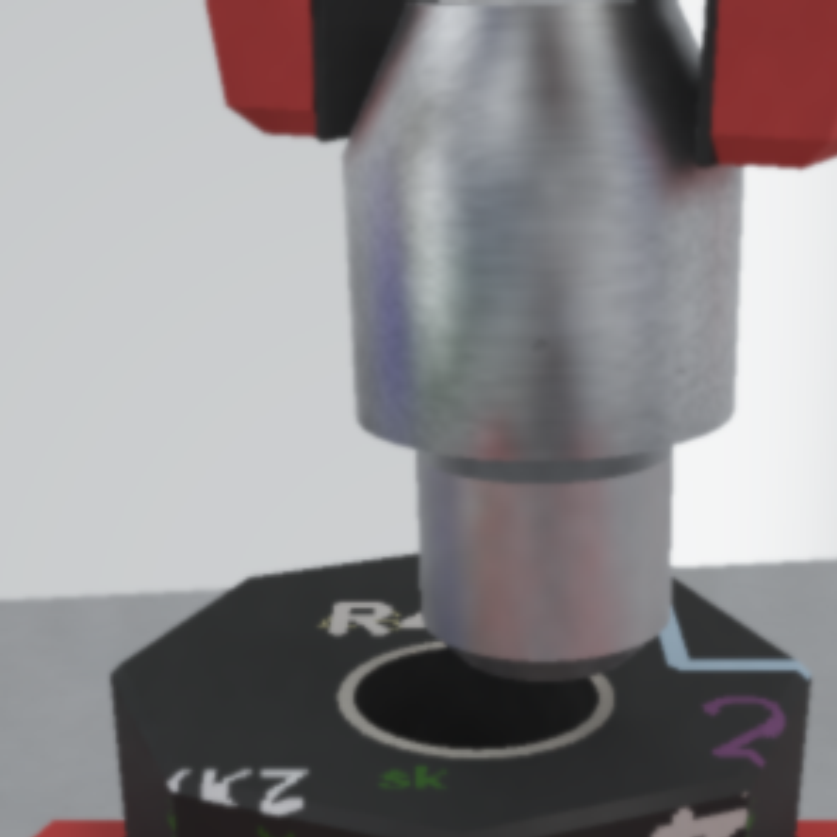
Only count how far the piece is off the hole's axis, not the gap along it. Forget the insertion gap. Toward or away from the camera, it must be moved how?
Away from the camera
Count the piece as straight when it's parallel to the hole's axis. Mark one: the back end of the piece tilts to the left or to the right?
left
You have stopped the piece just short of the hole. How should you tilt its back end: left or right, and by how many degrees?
Right, 2°
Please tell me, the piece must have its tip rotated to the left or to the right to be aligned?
To the left.
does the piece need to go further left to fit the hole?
yes
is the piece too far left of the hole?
no
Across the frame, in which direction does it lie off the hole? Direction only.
right
